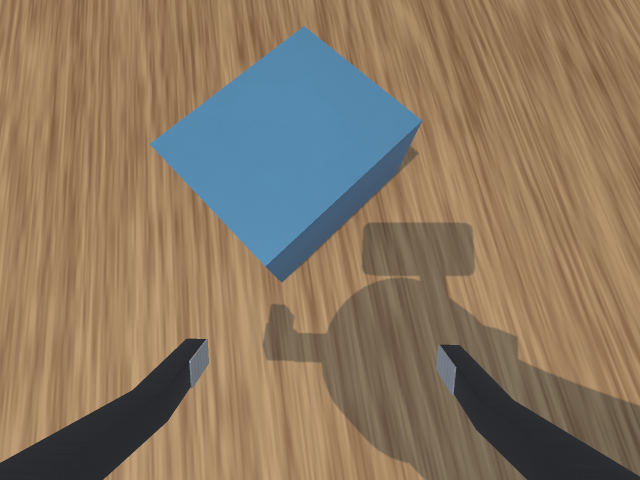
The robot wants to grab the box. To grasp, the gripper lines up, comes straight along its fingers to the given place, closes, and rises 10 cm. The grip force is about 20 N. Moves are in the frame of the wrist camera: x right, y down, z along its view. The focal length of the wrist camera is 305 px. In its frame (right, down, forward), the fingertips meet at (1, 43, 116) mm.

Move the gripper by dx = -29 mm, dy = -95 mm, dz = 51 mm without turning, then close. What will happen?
A finger hits the box on the way in.

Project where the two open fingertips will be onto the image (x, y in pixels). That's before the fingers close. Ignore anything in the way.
(189, 145) and (347, 147)
